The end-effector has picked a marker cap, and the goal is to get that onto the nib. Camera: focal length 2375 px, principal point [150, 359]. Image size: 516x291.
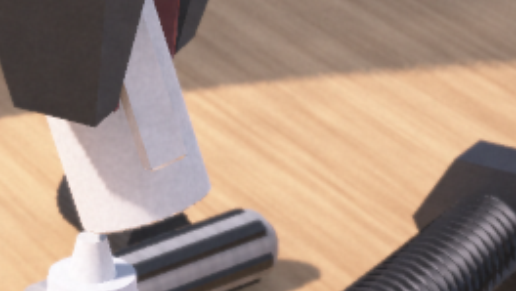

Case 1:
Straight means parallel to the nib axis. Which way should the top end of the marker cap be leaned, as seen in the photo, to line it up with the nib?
Right

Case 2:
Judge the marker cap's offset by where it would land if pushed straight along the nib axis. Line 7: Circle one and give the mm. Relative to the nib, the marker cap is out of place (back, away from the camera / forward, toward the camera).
Forward, toward the camera, 1.3 mm

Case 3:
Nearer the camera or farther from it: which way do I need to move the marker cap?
Farther from it.

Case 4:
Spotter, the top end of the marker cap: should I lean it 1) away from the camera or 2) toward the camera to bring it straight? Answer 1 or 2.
2

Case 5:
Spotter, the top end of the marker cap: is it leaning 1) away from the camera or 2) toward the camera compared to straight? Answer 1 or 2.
1

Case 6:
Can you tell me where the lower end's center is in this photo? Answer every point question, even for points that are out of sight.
[147, 208]

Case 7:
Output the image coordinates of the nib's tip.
[92, 236]

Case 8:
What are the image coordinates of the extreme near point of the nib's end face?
[91, 242]

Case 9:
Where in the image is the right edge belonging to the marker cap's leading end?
[211, 188]

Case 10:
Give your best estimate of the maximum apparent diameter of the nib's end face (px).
29

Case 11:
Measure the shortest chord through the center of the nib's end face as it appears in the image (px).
12

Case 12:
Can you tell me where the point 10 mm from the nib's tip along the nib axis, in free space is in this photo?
[91, 164]

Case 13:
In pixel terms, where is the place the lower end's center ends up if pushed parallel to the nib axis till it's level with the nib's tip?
[147, 241]

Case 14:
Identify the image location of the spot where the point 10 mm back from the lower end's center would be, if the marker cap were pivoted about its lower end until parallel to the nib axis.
[148, 134]
